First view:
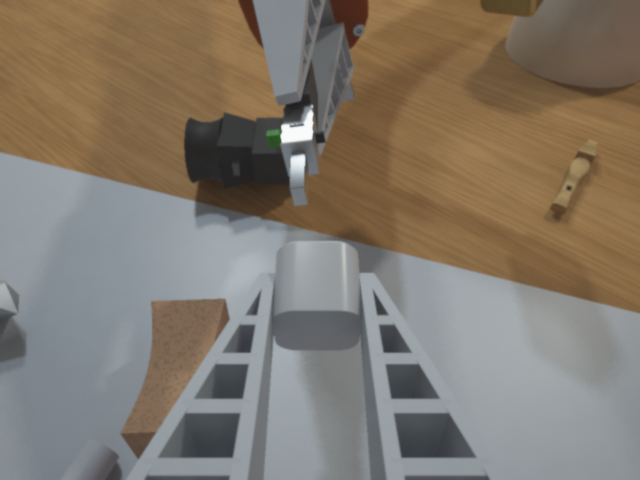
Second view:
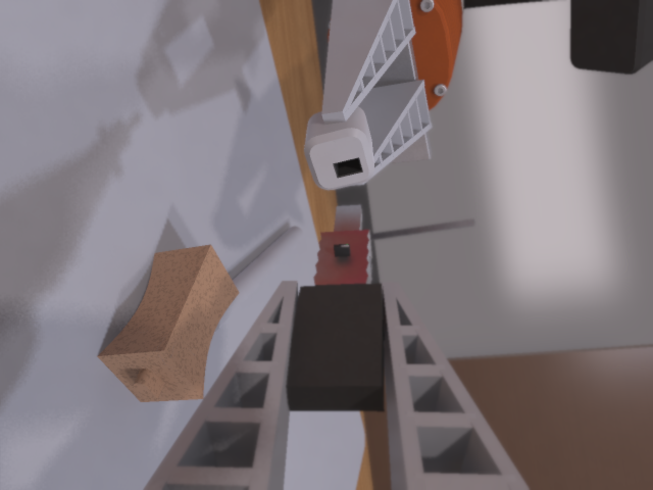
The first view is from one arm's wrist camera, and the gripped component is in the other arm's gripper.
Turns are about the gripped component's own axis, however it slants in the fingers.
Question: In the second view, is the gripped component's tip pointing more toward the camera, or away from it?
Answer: away

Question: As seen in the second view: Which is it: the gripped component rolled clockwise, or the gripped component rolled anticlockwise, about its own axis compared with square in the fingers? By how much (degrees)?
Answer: anticlockwise, 7°
